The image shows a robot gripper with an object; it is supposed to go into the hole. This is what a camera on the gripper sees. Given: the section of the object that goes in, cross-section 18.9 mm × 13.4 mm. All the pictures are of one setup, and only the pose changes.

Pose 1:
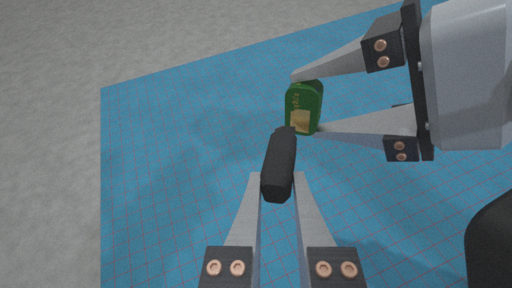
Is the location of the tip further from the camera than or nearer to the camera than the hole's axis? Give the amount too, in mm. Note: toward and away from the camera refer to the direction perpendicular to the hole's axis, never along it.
1 mm further
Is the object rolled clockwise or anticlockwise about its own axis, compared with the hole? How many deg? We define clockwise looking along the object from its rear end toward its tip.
0°
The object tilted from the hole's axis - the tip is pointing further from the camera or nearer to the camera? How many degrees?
3° further
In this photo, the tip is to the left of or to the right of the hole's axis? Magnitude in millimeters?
5 mm left

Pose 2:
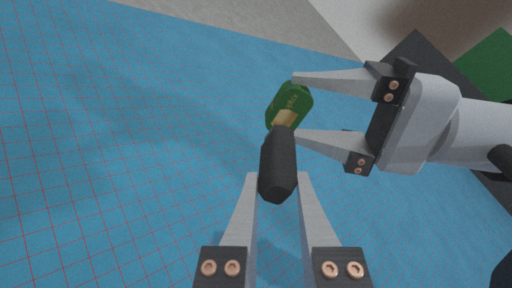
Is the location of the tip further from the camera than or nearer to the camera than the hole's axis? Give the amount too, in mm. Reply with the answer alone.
3 mm nearer
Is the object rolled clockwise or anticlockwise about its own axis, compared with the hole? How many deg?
3° anticlockwise
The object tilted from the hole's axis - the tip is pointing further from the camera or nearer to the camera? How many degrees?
6° nearer
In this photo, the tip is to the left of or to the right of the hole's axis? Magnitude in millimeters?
6 mm left

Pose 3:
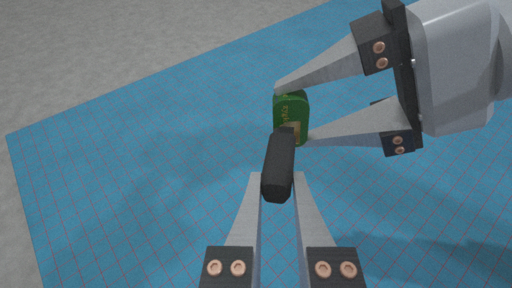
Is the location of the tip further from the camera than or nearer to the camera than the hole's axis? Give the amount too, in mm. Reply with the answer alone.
1 mm nearer
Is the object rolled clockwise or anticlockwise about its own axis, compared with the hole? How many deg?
3° clockwise
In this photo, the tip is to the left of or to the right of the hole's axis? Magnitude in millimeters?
5 mm left

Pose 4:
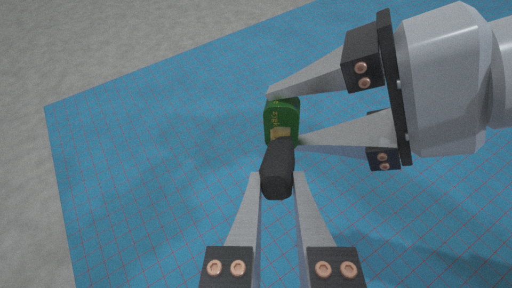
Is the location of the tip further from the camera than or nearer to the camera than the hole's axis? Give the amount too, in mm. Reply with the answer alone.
4 mm further
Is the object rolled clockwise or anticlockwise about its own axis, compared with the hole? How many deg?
7° anticlockwise
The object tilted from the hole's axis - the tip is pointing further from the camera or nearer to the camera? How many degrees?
20° further
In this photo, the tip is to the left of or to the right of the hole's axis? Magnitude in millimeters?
3 mm right

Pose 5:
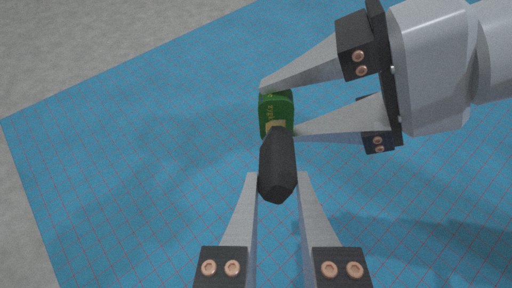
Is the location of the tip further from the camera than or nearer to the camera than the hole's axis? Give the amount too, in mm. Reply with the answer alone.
3 mm nearer
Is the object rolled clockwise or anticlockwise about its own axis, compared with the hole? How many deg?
30° clockwise
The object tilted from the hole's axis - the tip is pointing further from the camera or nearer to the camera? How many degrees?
5° further

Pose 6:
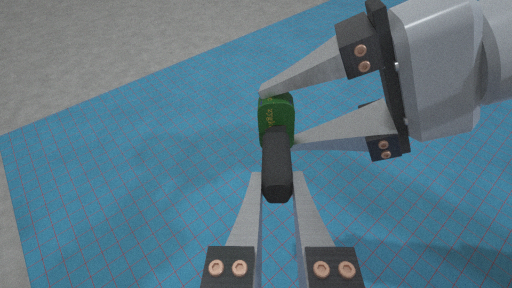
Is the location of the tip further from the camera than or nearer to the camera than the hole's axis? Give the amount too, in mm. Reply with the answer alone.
0 mm
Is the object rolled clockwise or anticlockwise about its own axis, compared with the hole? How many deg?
0°
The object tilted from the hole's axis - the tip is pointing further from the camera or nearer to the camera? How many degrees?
0°
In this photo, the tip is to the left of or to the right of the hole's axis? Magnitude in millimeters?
0 mm

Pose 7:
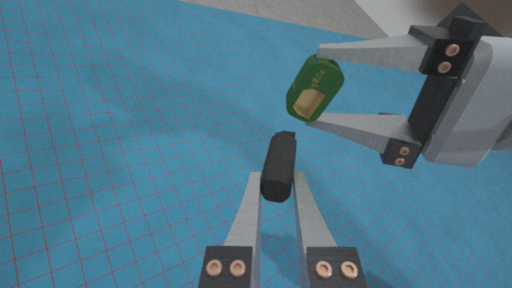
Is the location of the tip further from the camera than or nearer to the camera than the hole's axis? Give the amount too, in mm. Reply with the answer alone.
25 mm further
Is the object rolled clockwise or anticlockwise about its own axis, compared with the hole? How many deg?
22° anticlockwise
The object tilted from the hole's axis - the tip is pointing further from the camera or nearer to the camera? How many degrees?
6° further
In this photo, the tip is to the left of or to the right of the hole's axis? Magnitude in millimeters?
17 mm left

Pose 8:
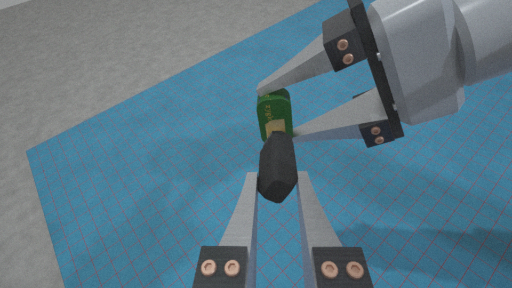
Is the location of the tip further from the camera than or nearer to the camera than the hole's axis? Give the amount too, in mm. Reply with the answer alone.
0 mm
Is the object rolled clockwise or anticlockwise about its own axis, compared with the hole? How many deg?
36° clockwise
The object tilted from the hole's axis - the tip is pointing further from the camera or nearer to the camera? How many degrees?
6° further
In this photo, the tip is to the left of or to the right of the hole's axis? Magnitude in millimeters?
0 mm
